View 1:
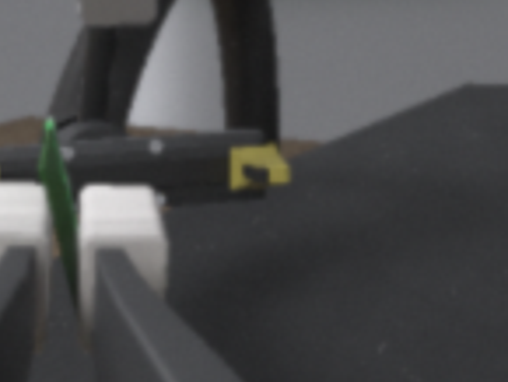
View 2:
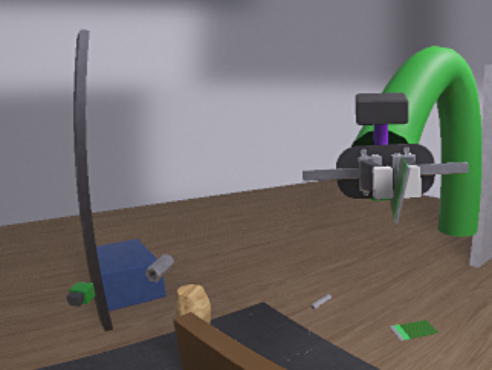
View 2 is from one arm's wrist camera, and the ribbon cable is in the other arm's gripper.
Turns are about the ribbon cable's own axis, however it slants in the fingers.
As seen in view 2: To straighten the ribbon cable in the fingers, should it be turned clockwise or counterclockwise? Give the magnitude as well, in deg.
15° counterclockwise

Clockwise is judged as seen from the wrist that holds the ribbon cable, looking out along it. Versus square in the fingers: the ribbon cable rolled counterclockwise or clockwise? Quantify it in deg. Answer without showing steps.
15° counterclockwise

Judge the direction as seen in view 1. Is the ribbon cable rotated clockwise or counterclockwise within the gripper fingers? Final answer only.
counterclockwise
